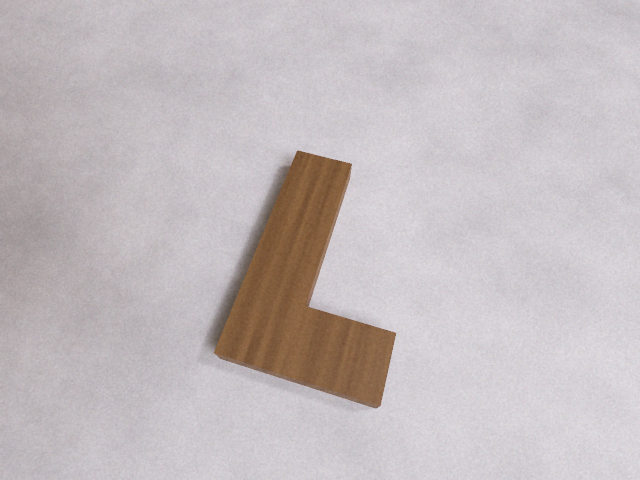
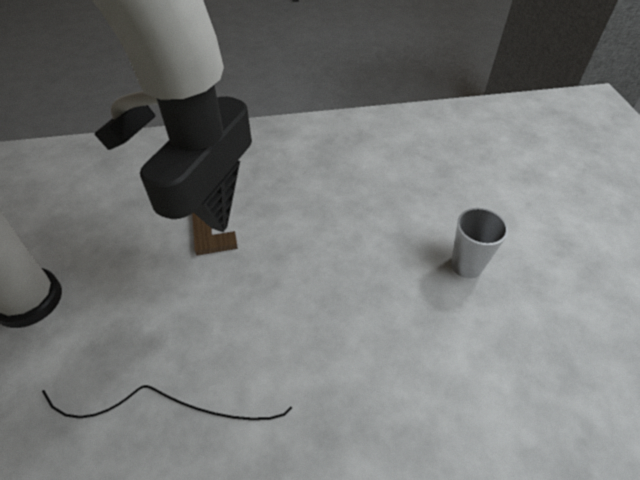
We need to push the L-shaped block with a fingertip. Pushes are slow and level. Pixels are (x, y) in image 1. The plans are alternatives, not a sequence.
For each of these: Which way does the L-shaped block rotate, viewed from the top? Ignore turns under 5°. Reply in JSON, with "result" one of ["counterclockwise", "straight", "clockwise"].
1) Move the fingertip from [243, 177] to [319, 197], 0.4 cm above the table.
{"result": "clockwise"}
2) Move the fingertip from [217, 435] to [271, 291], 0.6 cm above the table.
{"result": "clockwise"}
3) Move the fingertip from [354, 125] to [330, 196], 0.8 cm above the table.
{"result": "straight"}
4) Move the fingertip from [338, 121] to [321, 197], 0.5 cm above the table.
{"result": "straight"}
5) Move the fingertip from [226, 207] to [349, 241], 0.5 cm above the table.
{"result": "clockwise"}
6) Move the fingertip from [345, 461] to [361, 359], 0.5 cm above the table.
{"result": "counterclockwise"}
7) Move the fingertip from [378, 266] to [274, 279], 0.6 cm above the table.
{"result": "counterclockwise"}
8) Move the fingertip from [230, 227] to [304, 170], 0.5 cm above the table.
{"result": "clockwise"}
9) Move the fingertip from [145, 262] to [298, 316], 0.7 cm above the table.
{"result": "counterclockwise"}
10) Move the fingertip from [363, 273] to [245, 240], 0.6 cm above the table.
{"result": "counterclockwise"}
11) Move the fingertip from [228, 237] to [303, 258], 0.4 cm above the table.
{"result": "clockwise"}
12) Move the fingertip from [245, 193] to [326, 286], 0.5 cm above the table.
{"result": "clockwise"}
